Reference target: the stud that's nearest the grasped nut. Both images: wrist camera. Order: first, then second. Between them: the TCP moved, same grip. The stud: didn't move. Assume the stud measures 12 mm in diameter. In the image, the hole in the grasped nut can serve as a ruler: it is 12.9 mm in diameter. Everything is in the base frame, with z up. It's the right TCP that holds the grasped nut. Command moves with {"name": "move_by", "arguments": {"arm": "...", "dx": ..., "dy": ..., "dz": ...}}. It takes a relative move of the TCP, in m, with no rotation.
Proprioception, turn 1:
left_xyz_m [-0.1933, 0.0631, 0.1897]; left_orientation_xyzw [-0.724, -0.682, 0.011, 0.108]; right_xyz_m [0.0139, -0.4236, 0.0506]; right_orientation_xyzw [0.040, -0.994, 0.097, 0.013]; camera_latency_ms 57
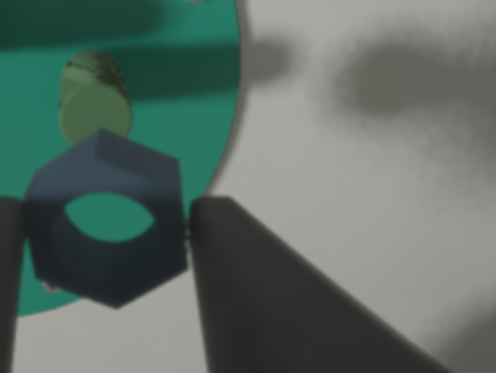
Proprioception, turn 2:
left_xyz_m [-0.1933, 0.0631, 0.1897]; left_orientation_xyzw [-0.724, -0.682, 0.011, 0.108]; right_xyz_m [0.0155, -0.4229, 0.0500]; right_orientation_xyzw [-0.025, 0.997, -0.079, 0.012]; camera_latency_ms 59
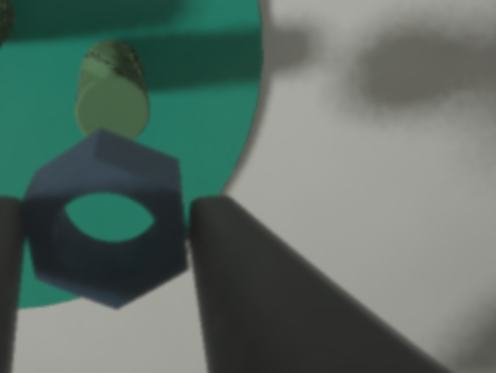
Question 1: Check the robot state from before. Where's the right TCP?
[0.0155, -0.4229, 0.0500]

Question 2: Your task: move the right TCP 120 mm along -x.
{"name": "move_by", "arguments": {"arm": "right", "dx": -0.1200, "dy": 0.0000, "dz": 0.0000}}
